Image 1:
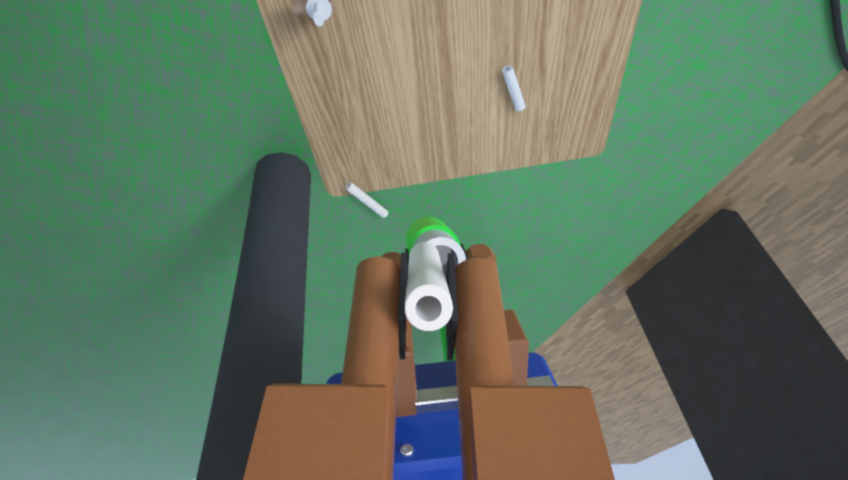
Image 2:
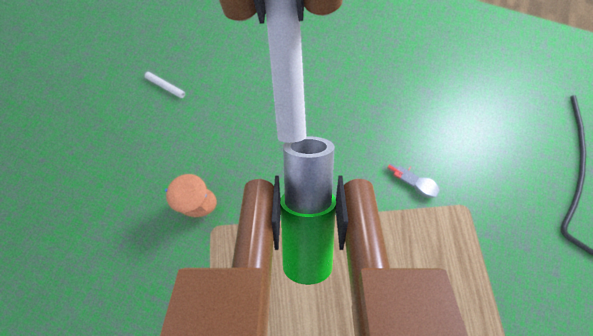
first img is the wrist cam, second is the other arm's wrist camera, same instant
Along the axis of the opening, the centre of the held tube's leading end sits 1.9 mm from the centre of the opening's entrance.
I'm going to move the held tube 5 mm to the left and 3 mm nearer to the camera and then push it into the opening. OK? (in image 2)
Not yet. That move goes the wrong way. Tilt the held tube's back end 3° to the right, pivoting on its tip. Shift the held tube 5 mm to the right and 3 mm nearer to the camera. Then slide it straight in.
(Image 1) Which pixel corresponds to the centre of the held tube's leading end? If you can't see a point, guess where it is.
[424, 256]
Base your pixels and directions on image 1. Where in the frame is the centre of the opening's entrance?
[440, 262]
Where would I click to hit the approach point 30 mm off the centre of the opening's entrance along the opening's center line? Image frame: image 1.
[453, 284]
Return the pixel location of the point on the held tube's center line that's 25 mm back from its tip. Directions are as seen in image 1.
[425, 271]
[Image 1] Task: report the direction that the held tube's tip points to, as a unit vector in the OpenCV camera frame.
[-0.01, -0.13, 0.99]
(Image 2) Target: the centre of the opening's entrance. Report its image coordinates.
[308, 146]
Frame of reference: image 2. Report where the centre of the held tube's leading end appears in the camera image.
[291, 137]
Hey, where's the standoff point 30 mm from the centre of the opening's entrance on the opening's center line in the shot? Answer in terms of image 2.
[309, 47]
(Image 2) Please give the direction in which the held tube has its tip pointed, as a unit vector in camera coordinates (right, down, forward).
[0.06, 0.89, 0.44]
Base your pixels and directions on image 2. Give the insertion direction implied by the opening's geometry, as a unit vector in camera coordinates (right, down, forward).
[0.01, 0.89, 0.46]
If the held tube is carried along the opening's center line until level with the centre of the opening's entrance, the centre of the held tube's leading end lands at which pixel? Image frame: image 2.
[292, 142]
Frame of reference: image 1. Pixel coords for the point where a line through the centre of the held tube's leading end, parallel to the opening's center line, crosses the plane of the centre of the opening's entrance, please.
[423, 255]
